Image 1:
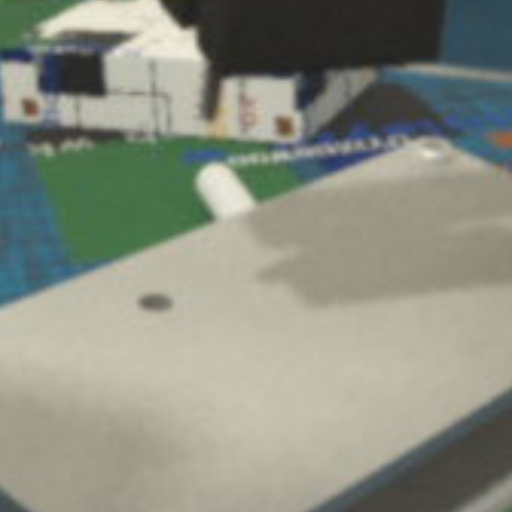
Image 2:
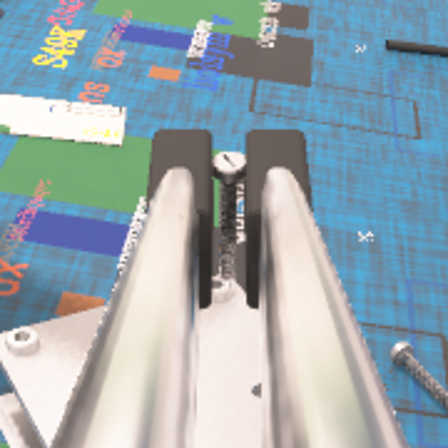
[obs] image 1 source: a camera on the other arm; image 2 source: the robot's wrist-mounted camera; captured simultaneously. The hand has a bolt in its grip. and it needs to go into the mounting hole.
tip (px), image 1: x=204, y=118
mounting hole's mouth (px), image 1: x=155, y=302
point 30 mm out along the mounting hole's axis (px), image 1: x=164, y=80
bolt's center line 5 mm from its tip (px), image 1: x=211, y=77
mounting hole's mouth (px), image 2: x=263, y=390
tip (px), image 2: x=226, y=275
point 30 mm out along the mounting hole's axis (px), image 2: x=266, y=255
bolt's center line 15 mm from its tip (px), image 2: x=228, y=206
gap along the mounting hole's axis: 27.8 mm
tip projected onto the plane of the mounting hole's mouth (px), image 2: x=227, y=400
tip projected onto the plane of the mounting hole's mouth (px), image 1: x=193, y=327
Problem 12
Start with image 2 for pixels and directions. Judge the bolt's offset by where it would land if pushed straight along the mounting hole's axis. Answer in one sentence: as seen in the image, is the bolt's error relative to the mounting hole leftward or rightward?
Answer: Its error is leftward.
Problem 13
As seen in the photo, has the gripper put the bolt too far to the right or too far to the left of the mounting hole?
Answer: It has put it too far to the left.
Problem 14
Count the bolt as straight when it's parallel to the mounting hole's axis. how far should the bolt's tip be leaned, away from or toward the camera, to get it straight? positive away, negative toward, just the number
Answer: -7.2°
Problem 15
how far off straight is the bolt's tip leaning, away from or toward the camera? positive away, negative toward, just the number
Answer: +7.2°
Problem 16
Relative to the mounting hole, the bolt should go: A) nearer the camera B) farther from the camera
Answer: B
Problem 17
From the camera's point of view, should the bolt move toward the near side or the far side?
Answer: Toward the far side.
